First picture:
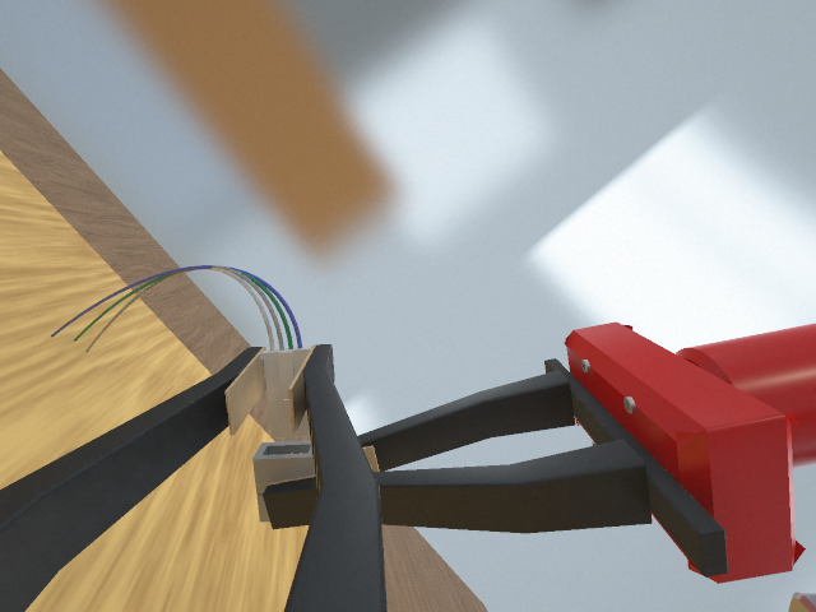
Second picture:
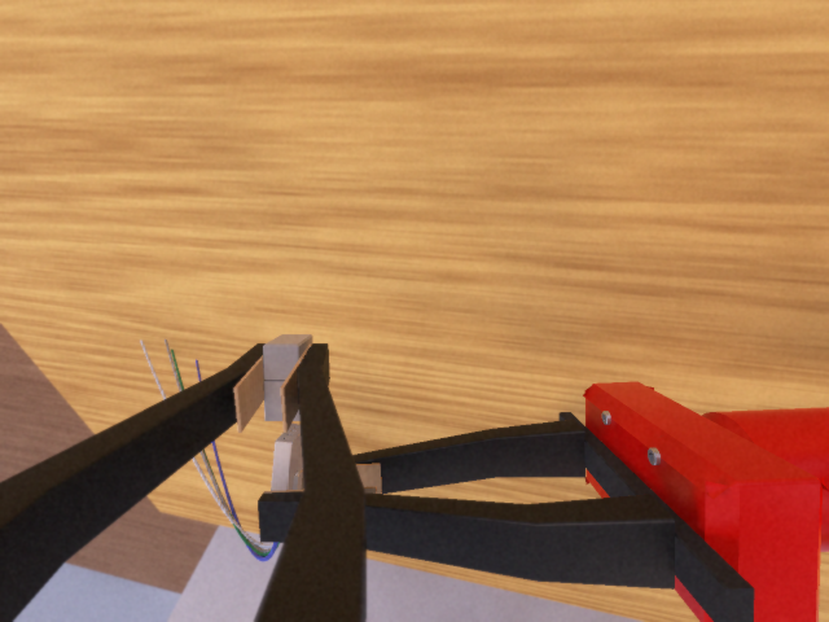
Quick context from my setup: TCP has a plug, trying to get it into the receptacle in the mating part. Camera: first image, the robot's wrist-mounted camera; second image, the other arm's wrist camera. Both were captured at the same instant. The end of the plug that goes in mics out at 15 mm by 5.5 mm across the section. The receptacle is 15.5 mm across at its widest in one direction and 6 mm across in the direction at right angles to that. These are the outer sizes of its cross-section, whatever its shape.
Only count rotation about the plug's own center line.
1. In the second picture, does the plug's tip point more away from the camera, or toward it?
Toward
